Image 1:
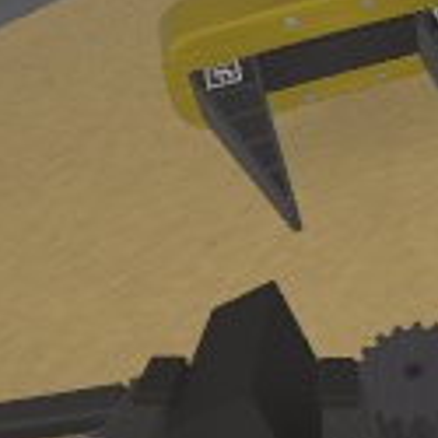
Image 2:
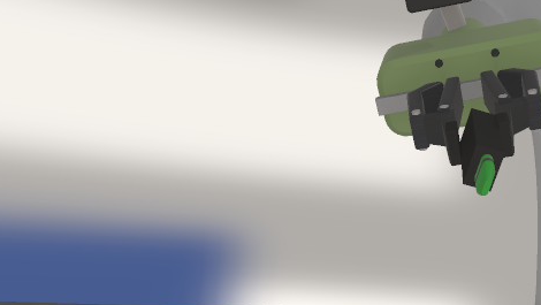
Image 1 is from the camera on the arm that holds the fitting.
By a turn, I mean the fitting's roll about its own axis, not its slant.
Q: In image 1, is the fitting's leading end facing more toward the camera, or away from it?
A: away
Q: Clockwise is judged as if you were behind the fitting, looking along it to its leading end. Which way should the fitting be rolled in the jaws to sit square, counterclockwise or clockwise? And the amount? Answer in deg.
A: clockwise, 27 degrees
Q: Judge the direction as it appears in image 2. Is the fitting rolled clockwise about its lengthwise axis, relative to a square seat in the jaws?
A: yes
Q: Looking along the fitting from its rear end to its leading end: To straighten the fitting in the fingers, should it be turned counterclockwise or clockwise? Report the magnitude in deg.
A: clockwise, 27 degrees
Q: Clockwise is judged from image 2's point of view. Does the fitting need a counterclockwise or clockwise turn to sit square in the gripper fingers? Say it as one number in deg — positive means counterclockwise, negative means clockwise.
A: 27
